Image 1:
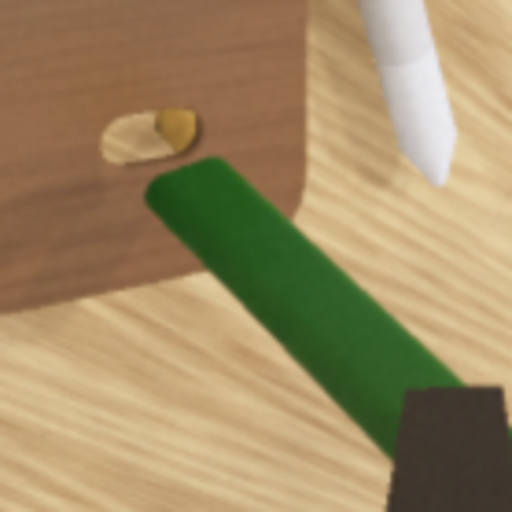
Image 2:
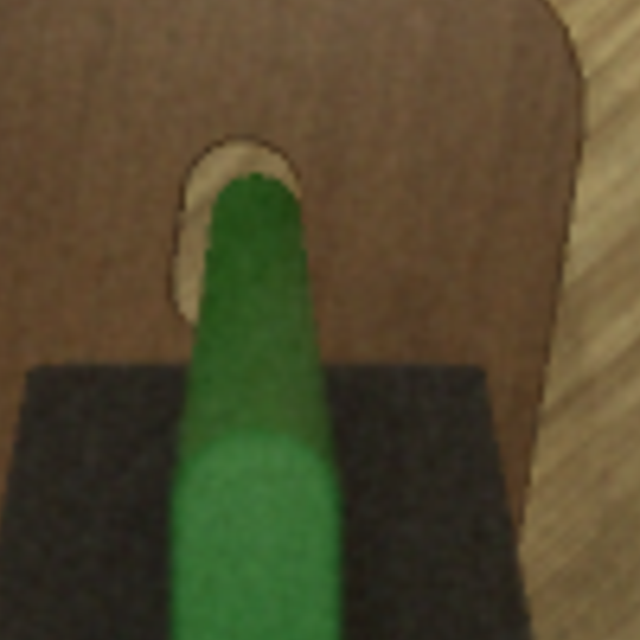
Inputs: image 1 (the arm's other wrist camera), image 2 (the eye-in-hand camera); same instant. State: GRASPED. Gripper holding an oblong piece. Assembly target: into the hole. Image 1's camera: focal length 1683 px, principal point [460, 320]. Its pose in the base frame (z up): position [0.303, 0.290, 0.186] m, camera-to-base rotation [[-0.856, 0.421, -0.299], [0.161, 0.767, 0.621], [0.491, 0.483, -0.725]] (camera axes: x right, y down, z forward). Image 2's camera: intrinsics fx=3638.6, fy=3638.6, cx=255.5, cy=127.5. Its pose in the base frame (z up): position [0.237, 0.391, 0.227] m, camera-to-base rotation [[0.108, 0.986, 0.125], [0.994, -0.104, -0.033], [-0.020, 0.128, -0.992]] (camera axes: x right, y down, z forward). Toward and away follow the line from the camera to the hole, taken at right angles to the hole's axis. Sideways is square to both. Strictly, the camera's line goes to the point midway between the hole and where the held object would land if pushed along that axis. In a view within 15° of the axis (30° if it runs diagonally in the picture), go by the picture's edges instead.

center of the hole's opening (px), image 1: [152, 139]
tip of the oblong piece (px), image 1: [187, 184]
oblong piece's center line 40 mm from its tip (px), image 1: [382, 376]
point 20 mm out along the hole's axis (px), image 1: [225, 221]
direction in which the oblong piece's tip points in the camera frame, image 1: [-0.54, -0.48, 0.69]
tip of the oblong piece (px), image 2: [255, 266]
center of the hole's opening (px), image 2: [235, 243]
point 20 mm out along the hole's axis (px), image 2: [225, 307]
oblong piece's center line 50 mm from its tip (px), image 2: [255, 404]
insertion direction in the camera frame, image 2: [0.02, -0.13, 0.99]
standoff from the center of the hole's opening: 0.88 cm
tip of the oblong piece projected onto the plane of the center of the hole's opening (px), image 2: [259, 240]
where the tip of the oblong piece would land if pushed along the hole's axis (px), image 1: [156, 149]
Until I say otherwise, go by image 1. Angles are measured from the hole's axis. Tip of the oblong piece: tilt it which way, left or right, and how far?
2.5° to the right
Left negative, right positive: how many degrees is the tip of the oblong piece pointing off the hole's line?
-2.5°
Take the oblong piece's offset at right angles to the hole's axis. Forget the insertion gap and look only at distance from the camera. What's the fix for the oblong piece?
Move it toward the camera.
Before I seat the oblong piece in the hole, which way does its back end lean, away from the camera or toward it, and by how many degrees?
Away from the camera, by 2.5 degrees.
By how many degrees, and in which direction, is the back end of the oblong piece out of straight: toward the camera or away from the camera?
2.5°, away from the camera
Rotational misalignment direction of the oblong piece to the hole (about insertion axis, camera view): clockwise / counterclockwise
counterclockwise
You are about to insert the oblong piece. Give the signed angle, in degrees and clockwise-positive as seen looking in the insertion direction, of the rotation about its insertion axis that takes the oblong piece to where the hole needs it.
+8.3°
